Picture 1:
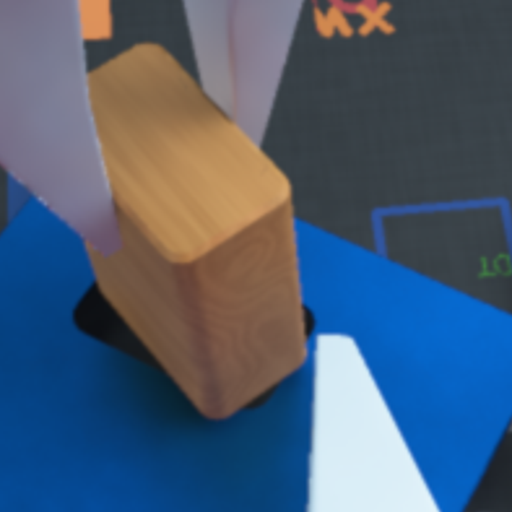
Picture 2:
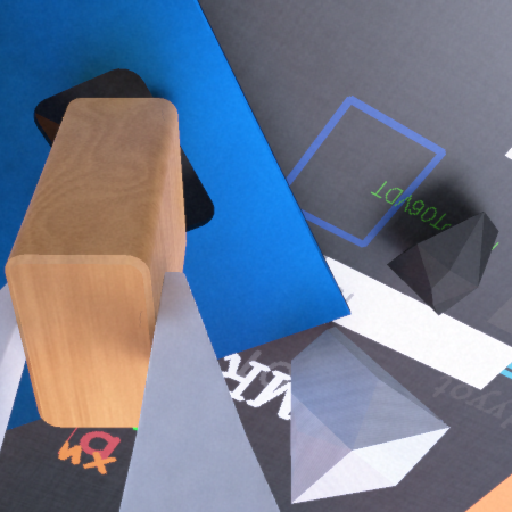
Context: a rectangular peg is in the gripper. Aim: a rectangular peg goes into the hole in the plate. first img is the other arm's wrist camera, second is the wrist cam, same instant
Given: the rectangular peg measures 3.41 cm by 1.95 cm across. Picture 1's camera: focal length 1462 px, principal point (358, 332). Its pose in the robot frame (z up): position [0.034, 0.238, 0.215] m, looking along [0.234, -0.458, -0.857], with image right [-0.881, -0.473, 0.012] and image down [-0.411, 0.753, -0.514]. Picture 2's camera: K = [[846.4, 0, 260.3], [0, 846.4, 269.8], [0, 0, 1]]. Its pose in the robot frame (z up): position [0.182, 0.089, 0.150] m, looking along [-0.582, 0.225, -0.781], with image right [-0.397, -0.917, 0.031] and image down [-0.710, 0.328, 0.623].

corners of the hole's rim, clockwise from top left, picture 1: (135, 225), (324, 313), (257, 418), (62, 322)
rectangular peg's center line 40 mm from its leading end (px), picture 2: (96, 322)
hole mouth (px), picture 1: (193, 318)
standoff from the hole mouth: 1 mm
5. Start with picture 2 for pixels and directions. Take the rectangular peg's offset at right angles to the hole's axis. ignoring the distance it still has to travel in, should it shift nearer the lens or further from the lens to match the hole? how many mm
nearer the lens, 2 mm
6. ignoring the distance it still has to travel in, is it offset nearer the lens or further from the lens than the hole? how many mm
further from the lens, 2 mm
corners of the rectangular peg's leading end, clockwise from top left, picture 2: (70, 99), (172, 100), (182, 247), (93, 247)
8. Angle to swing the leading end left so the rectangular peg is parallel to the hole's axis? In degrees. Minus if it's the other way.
2.1
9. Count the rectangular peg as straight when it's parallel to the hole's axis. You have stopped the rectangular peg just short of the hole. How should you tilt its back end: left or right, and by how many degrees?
Right, 2.1°
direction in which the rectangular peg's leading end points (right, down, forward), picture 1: [0.02, 0.49, 0.87]
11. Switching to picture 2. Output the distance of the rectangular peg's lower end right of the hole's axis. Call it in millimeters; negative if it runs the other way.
1
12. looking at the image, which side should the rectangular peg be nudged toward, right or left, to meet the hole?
left
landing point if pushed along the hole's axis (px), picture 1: (202, 324)
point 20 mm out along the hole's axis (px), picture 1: (182, 248)
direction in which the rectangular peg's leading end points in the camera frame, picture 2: [0.01, -0.62, 0.78]
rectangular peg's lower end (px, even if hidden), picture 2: (130, 178)
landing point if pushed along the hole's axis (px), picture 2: (131, 174)
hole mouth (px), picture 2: (128, 166)
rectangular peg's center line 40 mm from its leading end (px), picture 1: (169, 172)
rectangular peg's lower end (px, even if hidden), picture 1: (201, 319)
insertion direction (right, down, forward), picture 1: [-0.01, 0.51, 0.86]
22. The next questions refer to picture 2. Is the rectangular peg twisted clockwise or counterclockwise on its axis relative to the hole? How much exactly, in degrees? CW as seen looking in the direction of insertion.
clockwise, 23.4 degrees
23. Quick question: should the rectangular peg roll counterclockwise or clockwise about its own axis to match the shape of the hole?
counterclockwise
